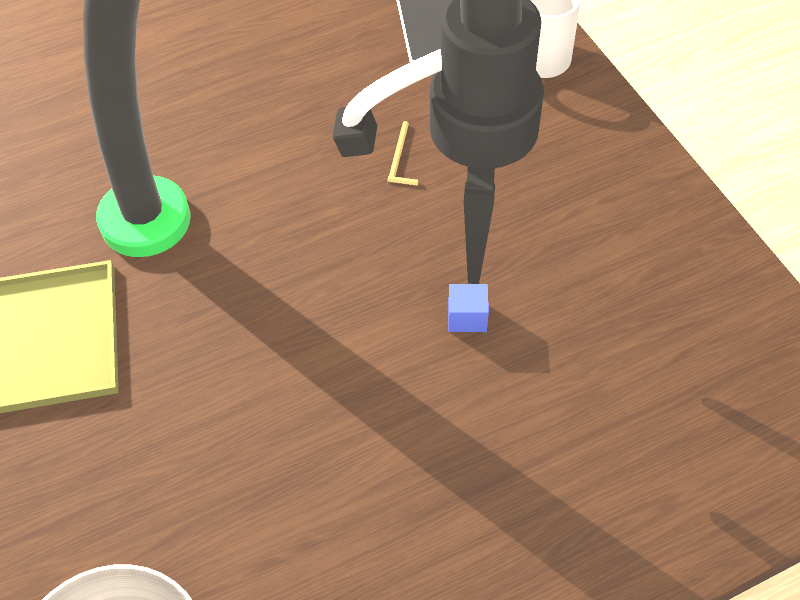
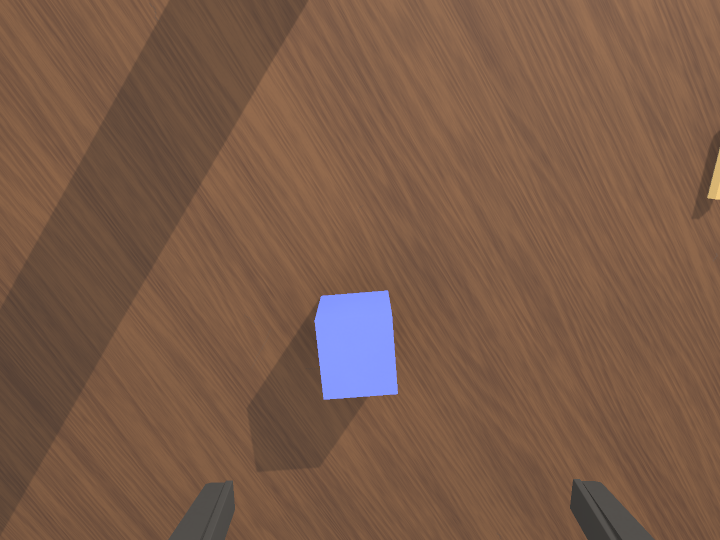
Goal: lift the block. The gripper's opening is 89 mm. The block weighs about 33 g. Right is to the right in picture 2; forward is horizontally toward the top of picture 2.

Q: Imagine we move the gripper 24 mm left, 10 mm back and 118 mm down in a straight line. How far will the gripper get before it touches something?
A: About 115 mm
